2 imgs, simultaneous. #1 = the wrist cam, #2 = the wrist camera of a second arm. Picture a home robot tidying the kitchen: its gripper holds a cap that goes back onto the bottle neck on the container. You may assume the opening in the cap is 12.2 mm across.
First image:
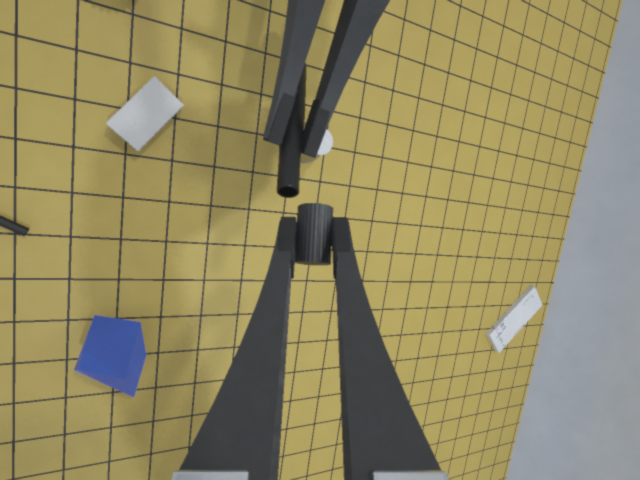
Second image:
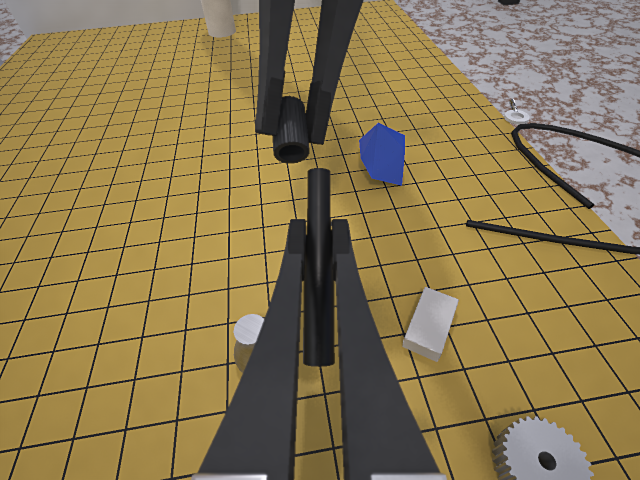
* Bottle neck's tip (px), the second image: [318, 171]
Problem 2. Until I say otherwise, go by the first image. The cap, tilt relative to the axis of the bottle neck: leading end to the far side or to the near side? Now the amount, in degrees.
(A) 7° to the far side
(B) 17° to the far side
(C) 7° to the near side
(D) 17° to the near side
D
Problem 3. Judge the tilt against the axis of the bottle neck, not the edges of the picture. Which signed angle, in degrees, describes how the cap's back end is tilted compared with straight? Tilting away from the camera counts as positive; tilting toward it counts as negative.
+17°
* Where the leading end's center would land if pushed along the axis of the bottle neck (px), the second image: [291, 168]
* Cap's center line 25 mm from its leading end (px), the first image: [312, 259]
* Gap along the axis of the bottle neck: 7.4 mm
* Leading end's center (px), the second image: [291, 153]
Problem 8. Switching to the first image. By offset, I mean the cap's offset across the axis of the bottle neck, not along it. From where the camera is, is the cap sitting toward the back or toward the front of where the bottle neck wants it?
back
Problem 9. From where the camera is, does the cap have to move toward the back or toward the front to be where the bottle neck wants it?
front
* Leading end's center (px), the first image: [315, 207]
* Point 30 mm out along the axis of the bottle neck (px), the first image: [284, 248]
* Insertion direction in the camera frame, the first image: [0.00, -0.89, 0.45]
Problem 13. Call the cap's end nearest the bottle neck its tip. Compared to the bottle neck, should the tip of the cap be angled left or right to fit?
Left.
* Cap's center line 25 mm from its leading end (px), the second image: [288, 111]
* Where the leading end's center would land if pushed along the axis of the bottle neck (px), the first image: [315, 194]
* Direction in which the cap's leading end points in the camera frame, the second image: [0.10, 0.92, -0.38]
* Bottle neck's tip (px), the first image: [287, 192]
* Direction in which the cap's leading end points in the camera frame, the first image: [0.05, -0.98, 0.17]
